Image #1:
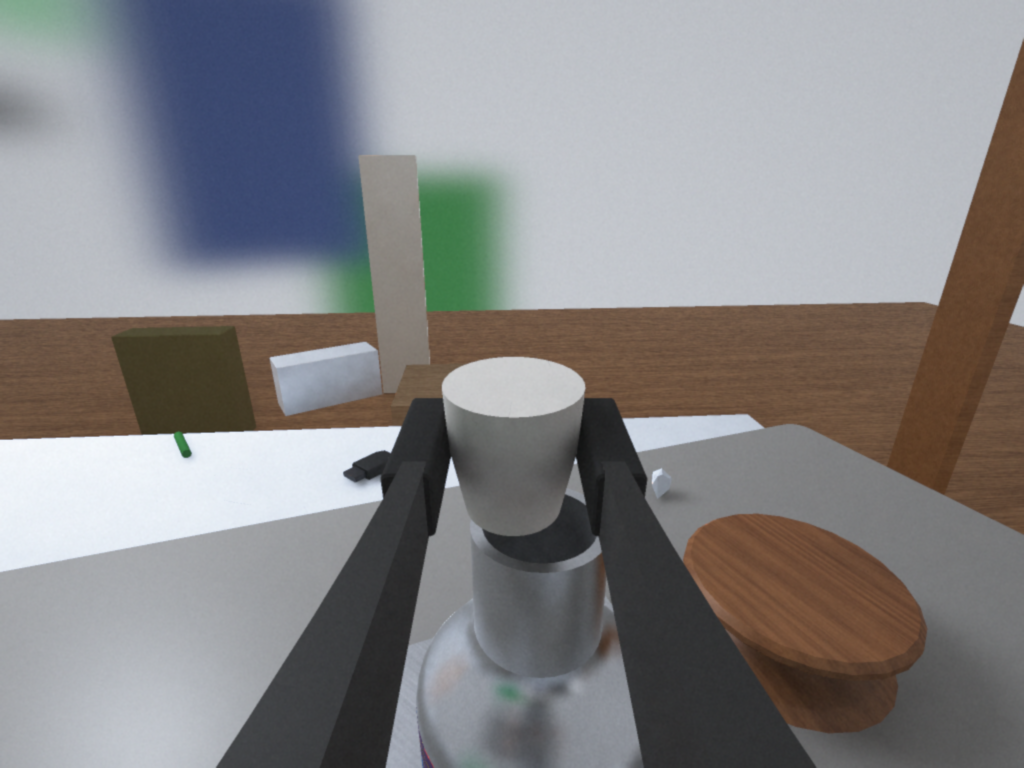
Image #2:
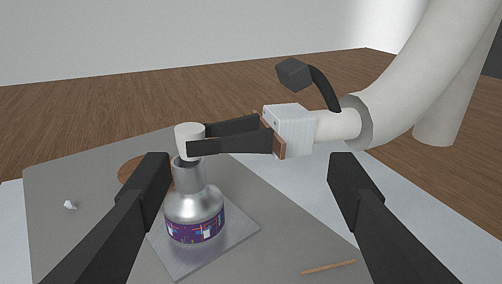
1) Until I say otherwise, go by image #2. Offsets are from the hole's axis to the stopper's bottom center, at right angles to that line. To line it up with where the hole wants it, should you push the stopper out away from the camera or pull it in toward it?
Push out

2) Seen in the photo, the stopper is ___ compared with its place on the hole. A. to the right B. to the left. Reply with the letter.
A

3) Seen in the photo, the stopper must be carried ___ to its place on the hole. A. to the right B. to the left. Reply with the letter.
B

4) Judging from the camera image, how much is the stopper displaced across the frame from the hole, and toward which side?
4.9 mm toward the right

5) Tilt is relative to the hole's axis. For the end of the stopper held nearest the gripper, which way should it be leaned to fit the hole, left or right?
left

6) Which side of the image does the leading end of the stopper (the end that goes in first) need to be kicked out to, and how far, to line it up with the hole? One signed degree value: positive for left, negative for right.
-3°

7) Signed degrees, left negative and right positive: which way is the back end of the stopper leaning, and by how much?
+3°
